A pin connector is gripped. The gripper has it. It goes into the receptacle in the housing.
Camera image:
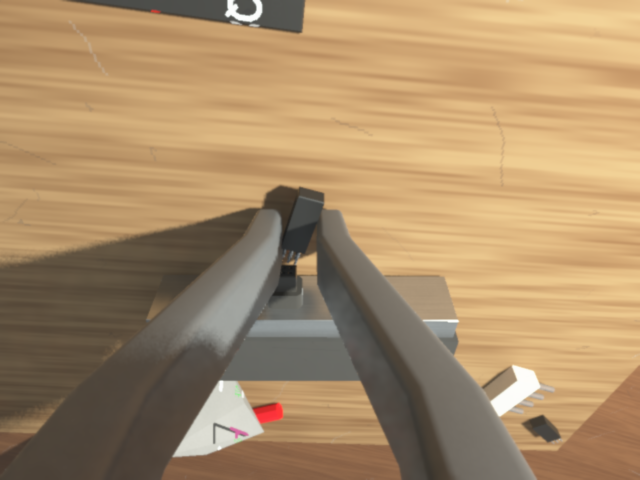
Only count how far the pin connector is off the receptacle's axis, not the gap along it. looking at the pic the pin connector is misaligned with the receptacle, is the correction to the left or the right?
to the left
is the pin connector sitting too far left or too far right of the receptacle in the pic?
too far right
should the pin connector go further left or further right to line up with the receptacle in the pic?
further left
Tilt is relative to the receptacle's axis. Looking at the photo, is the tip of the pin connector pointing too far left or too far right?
It's pointing too far left.
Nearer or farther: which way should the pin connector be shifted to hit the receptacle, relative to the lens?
Nearer
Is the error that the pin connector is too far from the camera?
Yes
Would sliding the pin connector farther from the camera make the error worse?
Yes
